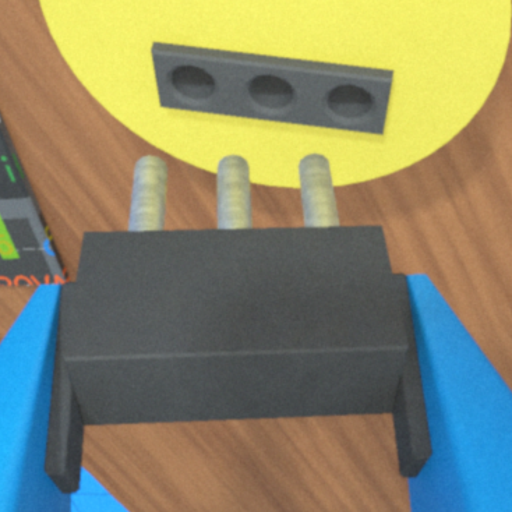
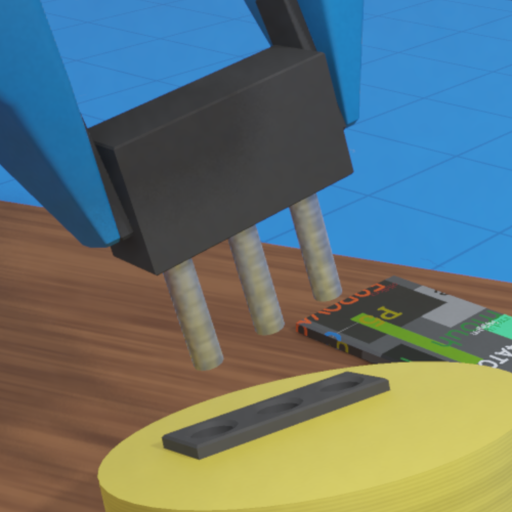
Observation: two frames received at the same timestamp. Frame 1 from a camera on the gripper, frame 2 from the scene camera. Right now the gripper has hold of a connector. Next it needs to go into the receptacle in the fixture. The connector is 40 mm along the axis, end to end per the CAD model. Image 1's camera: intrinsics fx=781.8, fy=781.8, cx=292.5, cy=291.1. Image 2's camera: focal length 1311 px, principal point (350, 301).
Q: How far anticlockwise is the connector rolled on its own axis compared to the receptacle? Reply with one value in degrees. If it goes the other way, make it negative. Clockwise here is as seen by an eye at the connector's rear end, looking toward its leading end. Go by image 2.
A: 0
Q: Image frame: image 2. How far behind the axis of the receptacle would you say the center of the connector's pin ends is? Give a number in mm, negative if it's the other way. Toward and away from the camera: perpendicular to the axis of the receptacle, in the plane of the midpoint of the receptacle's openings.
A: 5.3
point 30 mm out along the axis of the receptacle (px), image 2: (240, 219)
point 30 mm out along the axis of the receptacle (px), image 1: (233, 257)
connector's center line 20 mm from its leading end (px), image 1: (235, 263)
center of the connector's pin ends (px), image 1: (233, 167)
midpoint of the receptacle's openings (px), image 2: (277, 405)
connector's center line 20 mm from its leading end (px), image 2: (236, 215)
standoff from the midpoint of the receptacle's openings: 11.4 mm
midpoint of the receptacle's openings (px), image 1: (270, 95)
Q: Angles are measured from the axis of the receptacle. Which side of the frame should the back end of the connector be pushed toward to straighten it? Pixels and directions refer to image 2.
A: Right
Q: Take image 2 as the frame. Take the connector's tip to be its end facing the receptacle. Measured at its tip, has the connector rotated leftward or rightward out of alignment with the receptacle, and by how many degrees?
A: Rightward, 5°
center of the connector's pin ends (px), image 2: (270, 327)
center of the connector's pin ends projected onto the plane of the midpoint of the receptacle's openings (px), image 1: (246, 112)
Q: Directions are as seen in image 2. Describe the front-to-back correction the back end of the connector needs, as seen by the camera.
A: Leaning away from the camera
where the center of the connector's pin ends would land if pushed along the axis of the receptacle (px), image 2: (283, 395)
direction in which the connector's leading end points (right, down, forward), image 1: [-0.07, -0.73, 0.68]
